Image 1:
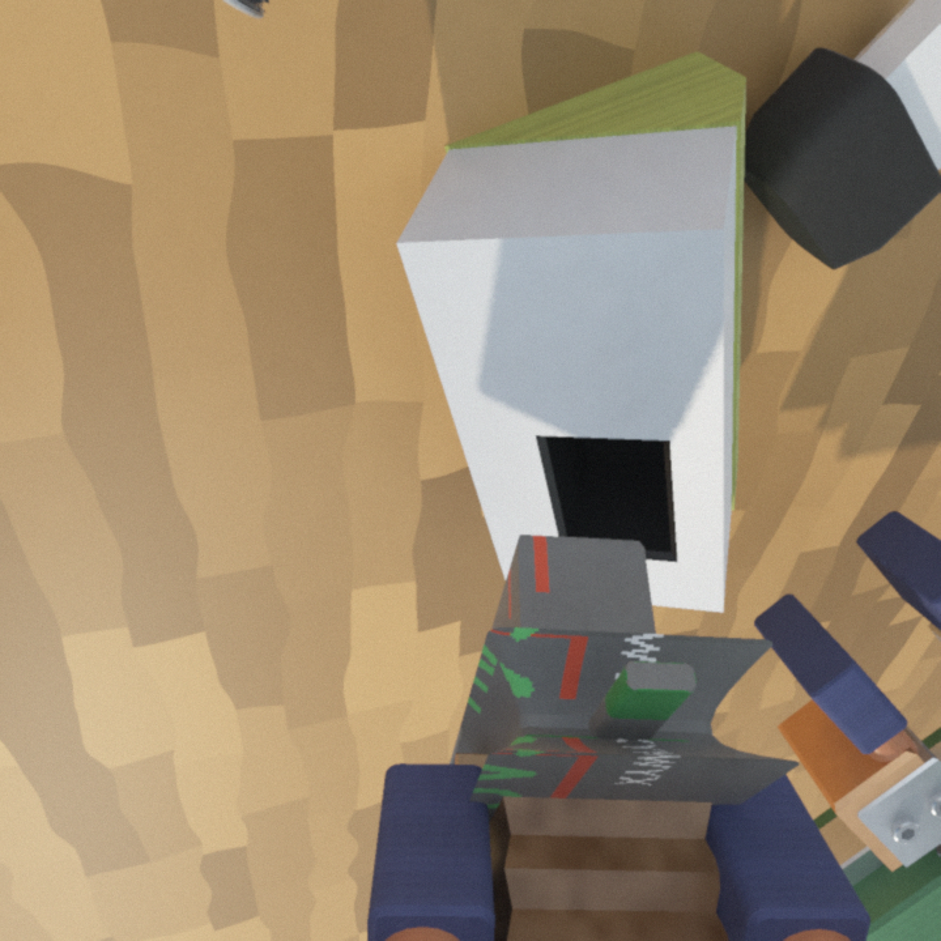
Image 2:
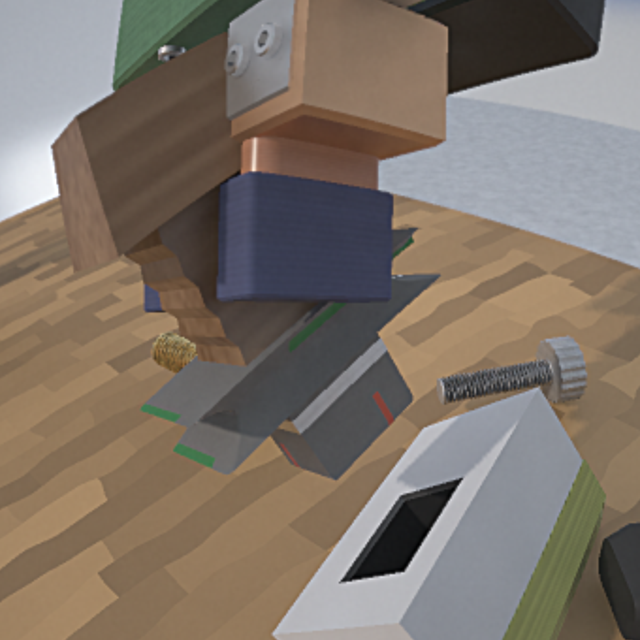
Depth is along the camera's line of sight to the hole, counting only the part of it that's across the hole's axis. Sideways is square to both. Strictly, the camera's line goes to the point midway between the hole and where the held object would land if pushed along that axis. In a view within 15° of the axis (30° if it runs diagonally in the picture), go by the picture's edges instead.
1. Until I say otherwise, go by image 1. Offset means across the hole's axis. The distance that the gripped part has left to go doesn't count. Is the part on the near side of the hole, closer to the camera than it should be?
Yes
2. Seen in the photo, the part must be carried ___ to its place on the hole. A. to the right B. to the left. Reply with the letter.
A
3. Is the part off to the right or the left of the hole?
It's off to the left.
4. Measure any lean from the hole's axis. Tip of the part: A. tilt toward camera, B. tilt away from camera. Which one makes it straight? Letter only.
B
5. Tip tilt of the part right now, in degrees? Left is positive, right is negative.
+15°
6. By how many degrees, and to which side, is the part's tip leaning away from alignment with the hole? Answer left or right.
15 degrees, left
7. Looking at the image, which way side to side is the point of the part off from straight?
Left
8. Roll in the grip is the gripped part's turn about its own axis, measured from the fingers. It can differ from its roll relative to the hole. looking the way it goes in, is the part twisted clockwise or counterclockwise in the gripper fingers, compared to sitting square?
clockwise
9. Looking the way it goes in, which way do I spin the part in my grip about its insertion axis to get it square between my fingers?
Counterclockwise
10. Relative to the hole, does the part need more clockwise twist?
No.
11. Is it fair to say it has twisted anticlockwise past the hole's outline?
No
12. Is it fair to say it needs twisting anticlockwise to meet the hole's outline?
Yes
